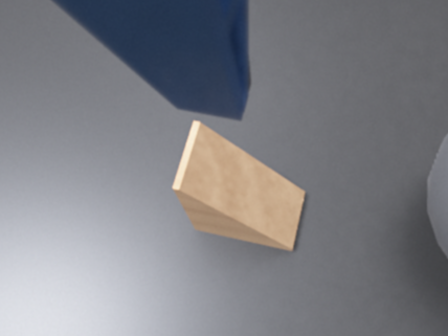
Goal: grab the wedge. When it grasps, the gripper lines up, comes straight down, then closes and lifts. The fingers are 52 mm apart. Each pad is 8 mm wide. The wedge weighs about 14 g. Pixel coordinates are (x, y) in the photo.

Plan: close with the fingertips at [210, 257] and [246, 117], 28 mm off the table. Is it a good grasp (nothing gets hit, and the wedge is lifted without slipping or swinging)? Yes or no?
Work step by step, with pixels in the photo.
Way in: clear.
The fingers overlap it by 9 mm from their tips.
Width at the pads: 22 mm
Once gripped, the pads press on it head-on.
Weight: about 14 g
Center of mass: [233, 195], 1 mm horizontally from the middle of where it's gripped
The pads can hold that.
Answer: Yes
